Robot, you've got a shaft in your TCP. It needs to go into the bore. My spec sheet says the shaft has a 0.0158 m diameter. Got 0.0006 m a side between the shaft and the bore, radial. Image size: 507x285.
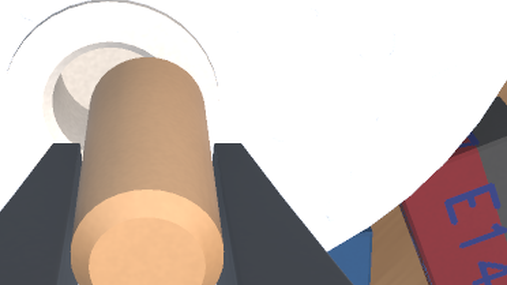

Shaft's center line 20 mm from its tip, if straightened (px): (147, 172)
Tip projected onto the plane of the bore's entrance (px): (147, 97)
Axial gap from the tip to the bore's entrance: 3 mm
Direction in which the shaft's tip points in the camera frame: [0.00, -0.50, 0.86]
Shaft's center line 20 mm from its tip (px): (147, 172)
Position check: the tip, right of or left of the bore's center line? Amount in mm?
5 mm right
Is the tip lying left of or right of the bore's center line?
Right
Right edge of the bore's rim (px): (170, 110)
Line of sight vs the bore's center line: 23 degrees
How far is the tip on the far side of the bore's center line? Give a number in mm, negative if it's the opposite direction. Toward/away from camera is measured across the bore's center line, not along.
-2
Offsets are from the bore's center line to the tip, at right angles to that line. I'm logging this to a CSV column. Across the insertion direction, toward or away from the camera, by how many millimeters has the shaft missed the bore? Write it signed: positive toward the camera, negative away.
2
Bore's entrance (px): (111, 107)
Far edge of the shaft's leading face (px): (145, 144)
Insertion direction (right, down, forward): [0.00, -0.50, 0.86]
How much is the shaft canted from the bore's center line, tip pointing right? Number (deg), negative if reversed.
0
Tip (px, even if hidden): (147, 106)
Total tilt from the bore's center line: 0 degrees
